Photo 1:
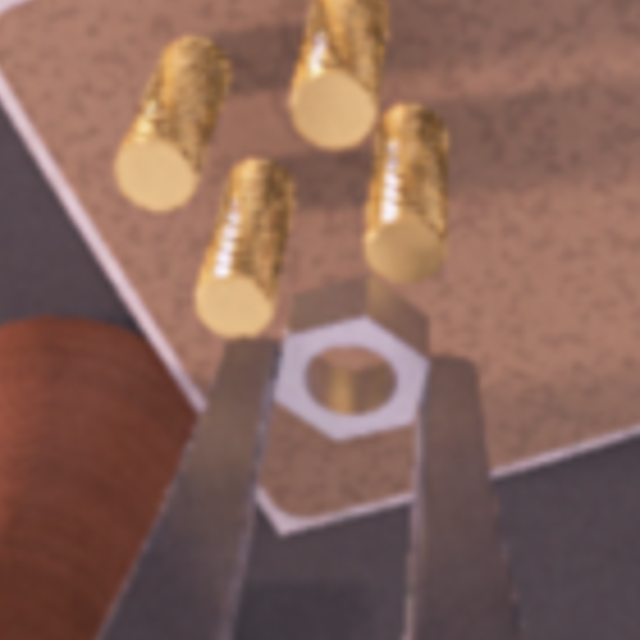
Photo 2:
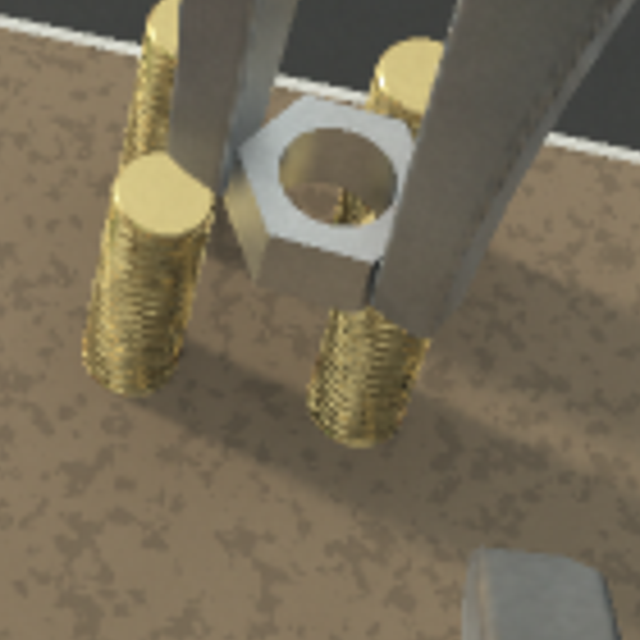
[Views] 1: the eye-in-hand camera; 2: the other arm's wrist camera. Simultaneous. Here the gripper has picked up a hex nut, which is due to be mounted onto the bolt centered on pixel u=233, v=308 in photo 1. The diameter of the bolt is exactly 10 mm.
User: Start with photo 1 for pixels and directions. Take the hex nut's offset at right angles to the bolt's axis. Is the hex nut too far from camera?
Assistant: No
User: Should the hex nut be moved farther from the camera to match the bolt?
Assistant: Yes
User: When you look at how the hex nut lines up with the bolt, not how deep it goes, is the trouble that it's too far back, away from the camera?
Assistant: No
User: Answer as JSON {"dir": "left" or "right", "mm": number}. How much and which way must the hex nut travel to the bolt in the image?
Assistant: {"dir": "left", "mm": 14.9}
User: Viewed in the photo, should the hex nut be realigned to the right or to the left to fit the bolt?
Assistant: Left
